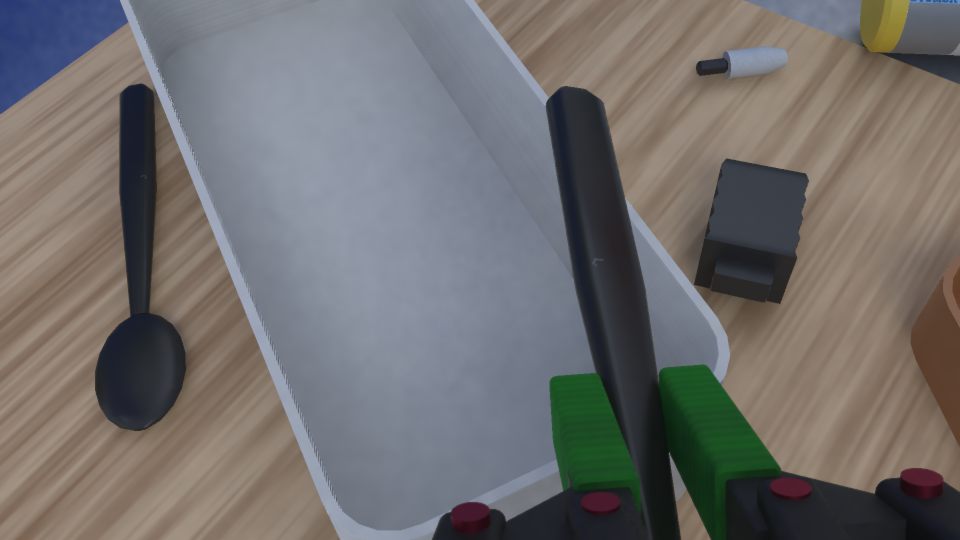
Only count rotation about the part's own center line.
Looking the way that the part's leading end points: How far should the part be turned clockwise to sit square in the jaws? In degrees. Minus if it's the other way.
-16
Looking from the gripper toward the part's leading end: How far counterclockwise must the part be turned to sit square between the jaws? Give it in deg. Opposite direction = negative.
16
